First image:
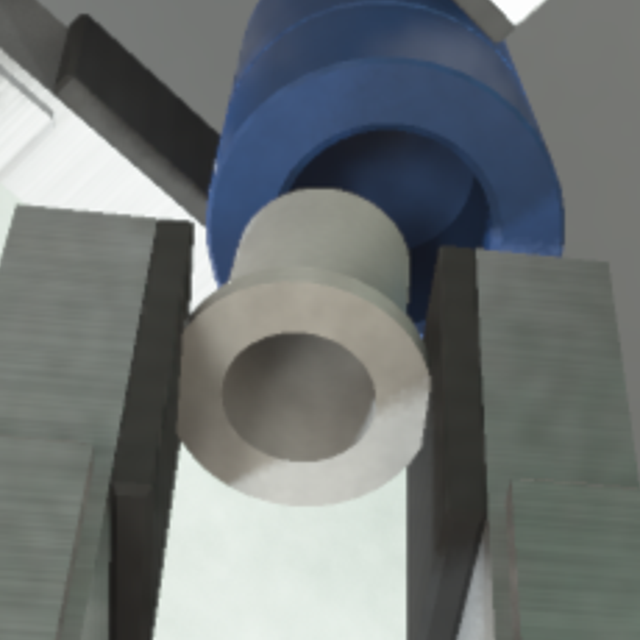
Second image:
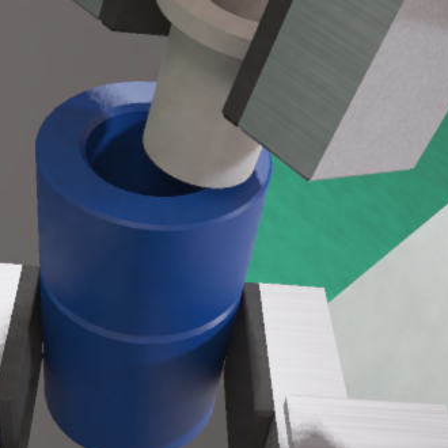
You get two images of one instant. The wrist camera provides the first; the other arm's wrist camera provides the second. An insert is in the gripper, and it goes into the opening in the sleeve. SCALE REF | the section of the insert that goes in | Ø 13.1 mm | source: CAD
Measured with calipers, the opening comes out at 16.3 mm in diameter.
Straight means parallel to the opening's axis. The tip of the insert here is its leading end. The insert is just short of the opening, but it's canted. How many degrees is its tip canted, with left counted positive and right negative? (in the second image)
+8°
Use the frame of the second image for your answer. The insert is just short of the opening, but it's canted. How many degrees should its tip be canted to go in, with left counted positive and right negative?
-8°
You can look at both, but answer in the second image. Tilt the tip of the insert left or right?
Right
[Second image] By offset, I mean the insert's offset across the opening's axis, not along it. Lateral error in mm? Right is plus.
5 mm
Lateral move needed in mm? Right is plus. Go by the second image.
-5 mm
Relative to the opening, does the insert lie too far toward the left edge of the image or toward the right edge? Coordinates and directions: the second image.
It lies too far toward the right edge.
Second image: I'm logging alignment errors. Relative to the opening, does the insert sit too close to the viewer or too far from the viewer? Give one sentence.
It sits too close to the viewer.
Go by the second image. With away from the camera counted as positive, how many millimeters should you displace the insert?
2 mm
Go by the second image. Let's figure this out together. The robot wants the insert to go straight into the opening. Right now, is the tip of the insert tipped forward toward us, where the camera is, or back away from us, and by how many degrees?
Forward toward us, 2 degrees.
